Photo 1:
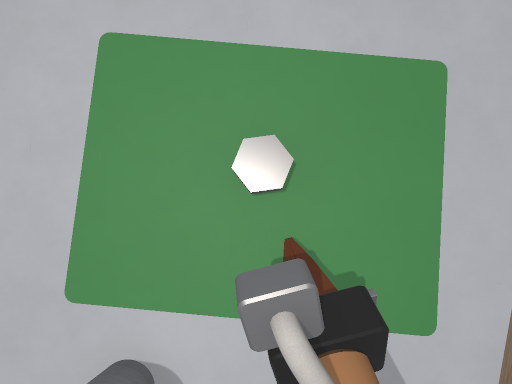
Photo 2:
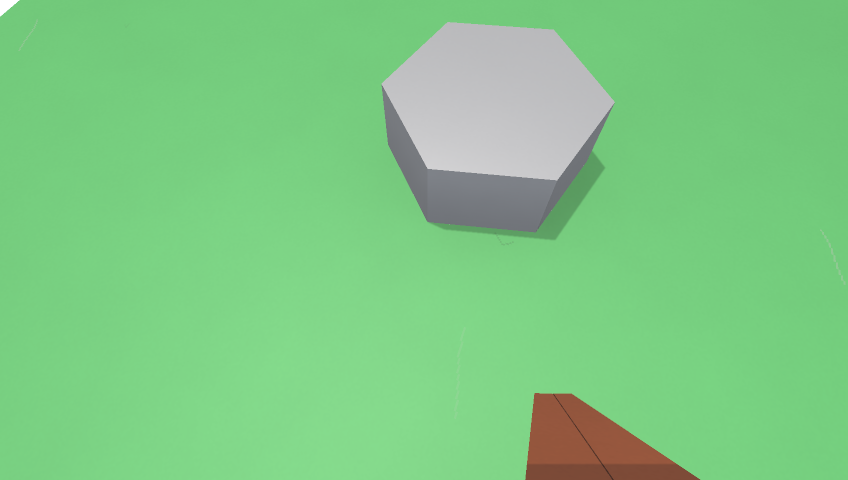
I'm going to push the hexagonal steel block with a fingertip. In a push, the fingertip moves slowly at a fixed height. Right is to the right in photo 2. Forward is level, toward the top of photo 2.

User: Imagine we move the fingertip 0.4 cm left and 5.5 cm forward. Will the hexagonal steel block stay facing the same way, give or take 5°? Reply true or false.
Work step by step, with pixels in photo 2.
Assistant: The push goes from (549, 419) to (503, 169).
In photo 2, it goes mostly up.
The center of mass is at (490, 125). Projected to the push's height, it's at (492, 114).
The push's line passes through the center of mass.
Pushing up, through the center of mass, slides it with almost no turn.
Answer: true
